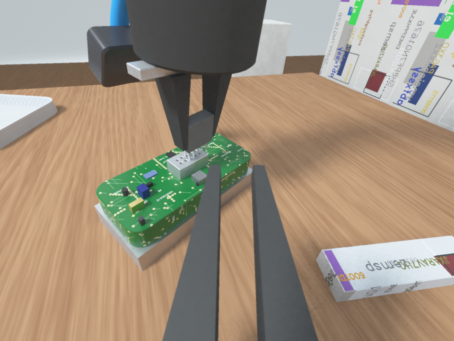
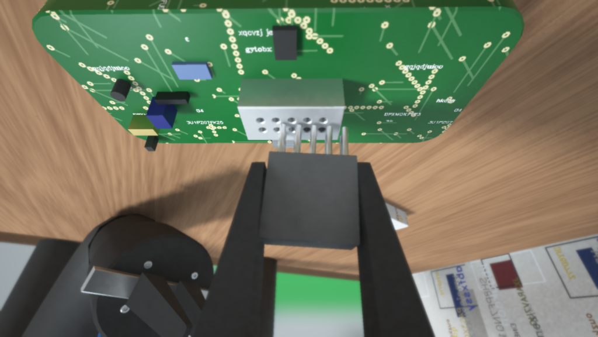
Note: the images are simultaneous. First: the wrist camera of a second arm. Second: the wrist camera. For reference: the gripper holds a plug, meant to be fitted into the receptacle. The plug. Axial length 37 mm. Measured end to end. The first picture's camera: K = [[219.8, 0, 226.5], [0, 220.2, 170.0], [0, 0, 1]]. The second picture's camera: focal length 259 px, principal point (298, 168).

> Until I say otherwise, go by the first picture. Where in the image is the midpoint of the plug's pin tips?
(195, 153)
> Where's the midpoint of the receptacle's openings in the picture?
(188, 156)
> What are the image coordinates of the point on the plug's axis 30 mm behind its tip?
(196, 125)
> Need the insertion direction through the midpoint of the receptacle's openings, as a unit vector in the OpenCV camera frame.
[-0.11, 0.75, 0.66]
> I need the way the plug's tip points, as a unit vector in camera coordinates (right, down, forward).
[-0.12, 0.68, 0.72]
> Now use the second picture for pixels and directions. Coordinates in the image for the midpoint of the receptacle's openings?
(292, 125)
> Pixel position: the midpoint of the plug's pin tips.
(313, 131)
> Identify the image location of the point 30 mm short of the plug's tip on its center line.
(309, 219)
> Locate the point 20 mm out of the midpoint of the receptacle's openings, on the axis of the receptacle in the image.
(290, 179)
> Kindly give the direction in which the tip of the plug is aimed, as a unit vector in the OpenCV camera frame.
[0.06, -0.91, 0.40]
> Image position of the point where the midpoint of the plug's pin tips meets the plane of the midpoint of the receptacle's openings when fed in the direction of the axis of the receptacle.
(313, 128)
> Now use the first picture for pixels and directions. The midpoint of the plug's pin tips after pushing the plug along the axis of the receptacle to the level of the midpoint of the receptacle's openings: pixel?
(195, 154)
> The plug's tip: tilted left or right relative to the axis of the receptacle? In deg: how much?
0 degrees
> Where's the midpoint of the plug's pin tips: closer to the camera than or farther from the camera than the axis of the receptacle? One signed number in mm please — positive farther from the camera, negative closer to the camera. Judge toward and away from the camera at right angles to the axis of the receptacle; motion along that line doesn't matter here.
+3.5
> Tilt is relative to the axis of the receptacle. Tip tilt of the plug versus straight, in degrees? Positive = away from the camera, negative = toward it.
+5°
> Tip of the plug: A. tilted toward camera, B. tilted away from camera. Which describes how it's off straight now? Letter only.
B
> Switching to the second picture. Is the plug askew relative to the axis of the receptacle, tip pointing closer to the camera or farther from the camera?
closer
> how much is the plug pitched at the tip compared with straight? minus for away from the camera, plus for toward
+4°
